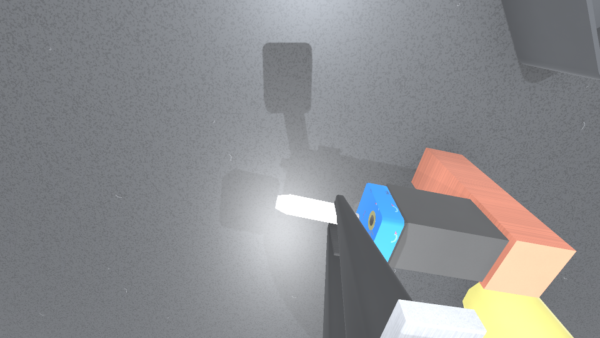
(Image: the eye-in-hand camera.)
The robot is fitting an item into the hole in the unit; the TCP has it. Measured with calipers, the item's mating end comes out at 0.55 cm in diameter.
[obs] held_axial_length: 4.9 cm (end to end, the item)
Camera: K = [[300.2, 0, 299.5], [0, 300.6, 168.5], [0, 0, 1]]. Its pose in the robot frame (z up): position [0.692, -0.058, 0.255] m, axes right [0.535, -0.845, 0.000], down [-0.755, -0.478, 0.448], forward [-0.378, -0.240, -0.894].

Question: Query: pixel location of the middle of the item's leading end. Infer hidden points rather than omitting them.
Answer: x=358, y=218

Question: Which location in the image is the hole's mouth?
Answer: x=371, y=220

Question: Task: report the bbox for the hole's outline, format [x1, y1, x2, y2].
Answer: [369, 214, 373, 225]

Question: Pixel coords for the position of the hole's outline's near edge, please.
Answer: x=373, y=220

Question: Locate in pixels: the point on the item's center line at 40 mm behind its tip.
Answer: x=291, y=204

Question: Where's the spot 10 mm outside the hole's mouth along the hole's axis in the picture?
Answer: x=355, y=217

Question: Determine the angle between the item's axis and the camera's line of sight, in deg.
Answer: 71 degrees

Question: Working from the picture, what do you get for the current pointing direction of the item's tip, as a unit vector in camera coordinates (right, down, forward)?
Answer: [0.97, 0.21, 0.11]

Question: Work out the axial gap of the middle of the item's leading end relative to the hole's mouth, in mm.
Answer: 7.1 mm

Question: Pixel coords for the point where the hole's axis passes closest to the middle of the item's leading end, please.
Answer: x=360, y=218

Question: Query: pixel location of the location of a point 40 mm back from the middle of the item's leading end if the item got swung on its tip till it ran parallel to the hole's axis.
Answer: x=291, y=206

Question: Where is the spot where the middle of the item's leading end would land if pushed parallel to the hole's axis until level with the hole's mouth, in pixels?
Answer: x=370, y=220

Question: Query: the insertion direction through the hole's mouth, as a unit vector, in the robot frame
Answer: [0.35, -0.94, 0.00]

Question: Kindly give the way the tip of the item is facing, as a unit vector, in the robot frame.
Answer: [0.32, -0.95, 0.00]

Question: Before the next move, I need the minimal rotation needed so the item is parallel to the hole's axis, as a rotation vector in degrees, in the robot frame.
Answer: [0, 0, 2]
